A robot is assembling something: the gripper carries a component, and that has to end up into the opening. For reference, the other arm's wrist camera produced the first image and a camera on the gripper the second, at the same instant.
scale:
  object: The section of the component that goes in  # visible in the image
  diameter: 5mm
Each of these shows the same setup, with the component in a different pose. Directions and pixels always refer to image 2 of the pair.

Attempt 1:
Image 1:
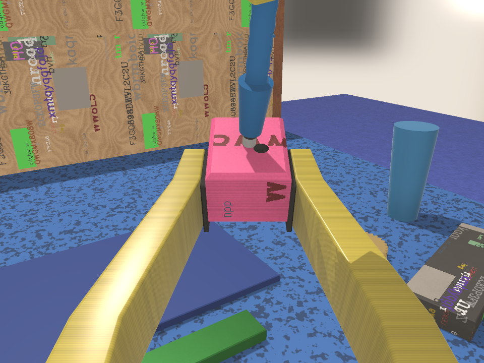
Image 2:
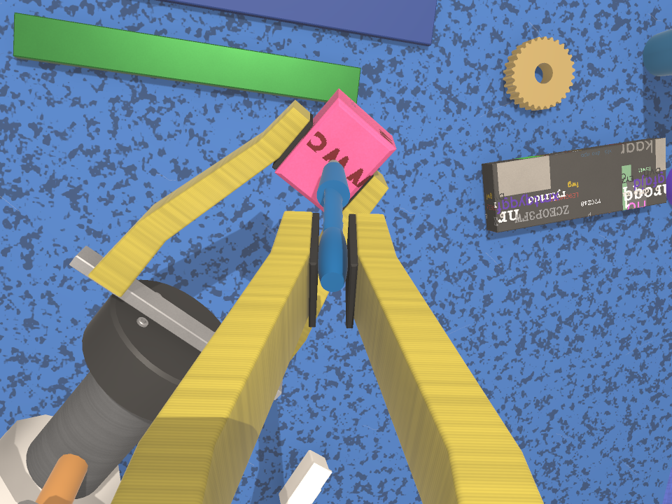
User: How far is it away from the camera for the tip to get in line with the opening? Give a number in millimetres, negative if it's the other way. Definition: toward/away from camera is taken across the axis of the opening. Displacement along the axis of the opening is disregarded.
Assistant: 4.5
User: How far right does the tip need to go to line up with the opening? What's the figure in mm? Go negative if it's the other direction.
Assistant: 2.0
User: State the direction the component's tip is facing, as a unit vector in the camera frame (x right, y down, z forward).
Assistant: [0.00, -0.52, 0.85]
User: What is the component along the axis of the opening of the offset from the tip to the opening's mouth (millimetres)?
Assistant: 0.4 mm

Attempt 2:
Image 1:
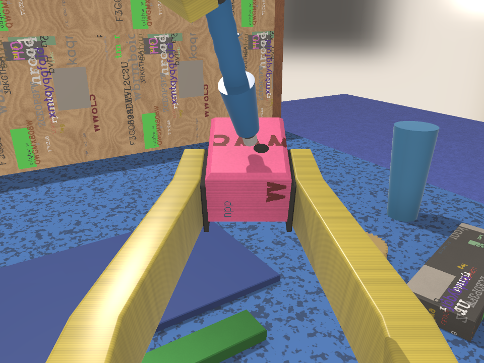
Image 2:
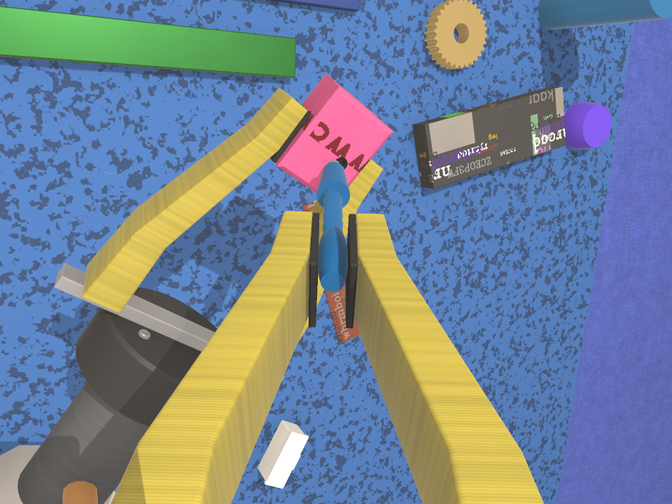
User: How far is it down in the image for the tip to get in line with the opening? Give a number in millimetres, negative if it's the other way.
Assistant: 1.4
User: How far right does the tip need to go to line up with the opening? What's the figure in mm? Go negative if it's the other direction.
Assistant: 4.0
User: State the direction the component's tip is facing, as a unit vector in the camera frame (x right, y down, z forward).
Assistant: [0.00, -0.52, 0.85]
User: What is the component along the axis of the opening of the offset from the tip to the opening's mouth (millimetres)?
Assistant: 4.2 mm
